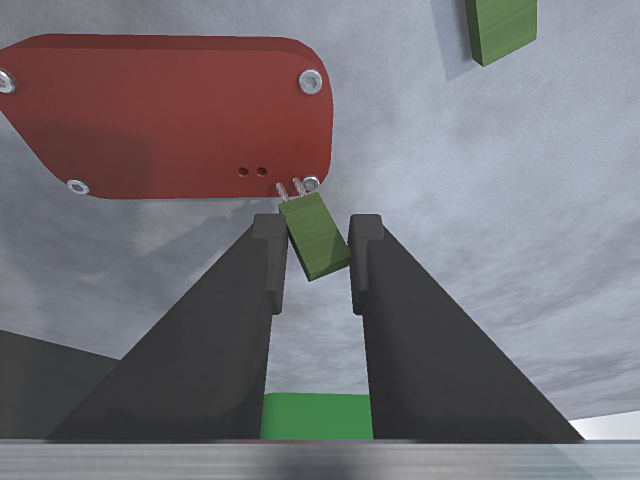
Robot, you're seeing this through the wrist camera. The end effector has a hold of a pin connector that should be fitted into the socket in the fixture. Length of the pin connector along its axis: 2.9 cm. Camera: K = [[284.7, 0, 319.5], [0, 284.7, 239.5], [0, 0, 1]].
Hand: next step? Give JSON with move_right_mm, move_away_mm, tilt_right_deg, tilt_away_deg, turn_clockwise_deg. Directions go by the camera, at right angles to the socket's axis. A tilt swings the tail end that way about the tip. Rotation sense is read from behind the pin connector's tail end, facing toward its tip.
{"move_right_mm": -9.8, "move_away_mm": -0.6, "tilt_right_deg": -24, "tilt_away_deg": -11, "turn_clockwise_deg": 1}
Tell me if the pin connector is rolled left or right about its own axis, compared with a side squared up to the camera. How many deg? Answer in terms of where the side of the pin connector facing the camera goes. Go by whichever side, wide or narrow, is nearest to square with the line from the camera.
right, 14°
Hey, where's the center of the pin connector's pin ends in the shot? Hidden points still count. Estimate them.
(287, 182)
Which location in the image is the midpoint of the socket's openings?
(252, 172)
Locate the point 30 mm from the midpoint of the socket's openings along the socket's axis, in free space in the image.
(236, 256)
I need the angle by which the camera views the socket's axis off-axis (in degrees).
35°
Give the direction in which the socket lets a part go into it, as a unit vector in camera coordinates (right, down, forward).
[-0.05, -0.74, 0.67]
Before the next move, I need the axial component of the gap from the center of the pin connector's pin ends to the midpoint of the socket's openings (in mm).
1.5 mm
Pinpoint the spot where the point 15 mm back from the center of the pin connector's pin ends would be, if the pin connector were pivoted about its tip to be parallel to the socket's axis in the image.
(286, 219)
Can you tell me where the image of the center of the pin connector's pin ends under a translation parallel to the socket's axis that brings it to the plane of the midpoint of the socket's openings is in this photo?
(287, 179)
